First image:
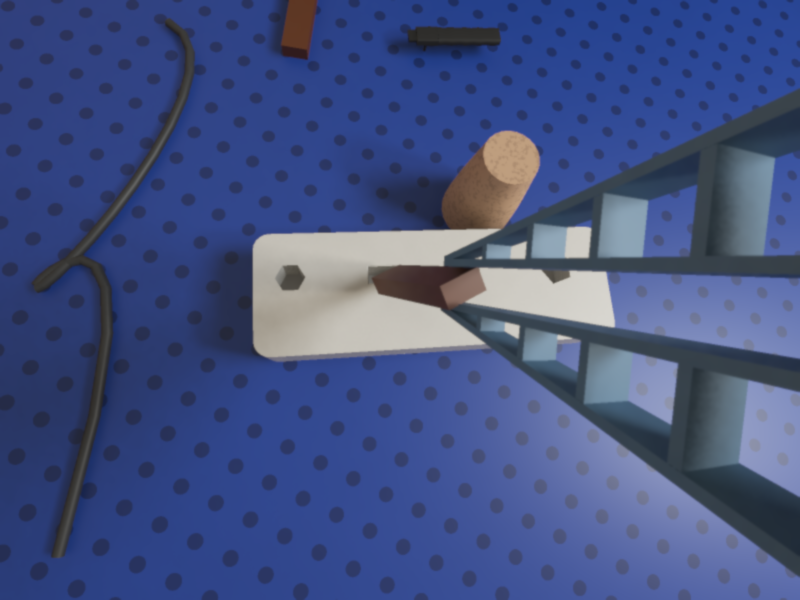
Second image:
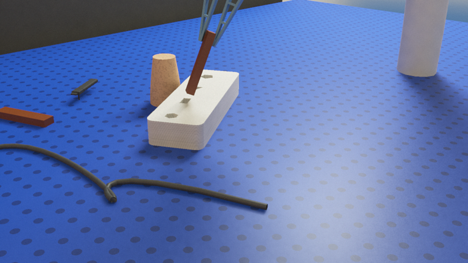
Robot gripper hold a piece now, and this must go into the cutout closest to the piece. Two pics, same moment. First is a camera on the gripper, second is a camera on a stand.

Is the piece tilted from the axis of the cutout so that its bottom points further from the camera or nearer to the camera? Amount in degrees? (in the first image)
Further, 11°
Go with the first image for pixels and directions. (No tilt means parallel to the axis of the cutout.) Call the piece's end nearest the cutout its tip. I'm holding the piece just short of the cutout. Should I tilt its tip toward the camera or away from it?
Toward the camera.
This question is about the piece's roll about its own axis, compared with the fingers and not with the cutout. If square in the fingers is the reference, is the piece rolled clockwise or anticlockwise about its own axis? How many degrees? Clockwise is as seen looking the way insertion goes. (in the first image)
Anticlockwise, 28°
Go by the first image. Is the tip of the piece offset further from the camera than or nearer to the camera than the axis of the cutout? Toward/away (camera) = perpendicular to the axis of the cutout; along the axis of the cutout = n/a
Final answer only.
Nearer
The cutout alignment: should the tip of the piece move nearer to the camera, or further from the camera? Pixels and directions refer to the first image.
Further
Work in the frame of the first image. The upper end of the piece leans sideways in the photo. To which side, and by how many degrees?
Right, 19°
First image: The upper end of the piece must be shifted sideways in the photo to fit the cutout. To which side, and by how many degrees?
Left, 19°
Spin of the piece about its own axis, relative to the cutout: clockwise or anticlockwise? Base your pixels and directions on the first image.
Anticlockwise
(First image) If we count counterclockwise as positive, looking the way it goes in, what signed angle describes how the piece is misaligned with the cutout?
24°
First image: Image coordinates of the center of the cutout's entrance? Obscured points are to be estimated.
(383, 274)
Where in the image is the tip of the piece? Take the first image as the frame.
(388, 279)
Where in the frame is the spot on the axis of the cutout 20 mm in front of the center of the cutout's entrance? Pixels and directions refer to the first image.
(387, 262)
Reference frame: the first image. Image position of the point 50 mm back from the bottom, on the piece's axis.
(434, 284)
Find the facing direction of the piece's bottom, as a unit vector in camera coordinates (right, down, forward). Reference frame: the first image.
[-0.36, -0.08, 0.93]
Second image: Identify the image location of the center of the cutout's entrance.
(185, 100)
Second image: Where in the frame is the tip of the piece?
(189, 93)
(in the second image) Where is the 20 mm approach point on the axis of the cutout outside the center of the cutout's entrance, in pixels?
(184, 83)
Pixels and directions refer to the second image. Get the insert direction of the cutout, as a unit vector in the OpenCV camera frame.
[-0.01, 0.91, 0.41]
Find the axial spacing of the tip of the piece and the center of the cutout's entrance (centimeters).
0.93 cm
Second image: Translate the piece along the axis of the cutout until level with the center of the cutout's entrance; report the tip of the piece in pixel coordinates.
(189, 100)
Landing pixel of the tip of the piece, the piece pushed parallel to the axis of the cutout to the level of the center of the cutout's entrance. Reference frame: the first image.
(386, 284)
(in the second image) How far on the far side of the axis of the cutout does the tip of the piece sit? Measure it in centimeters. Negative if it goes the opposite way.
-0.06
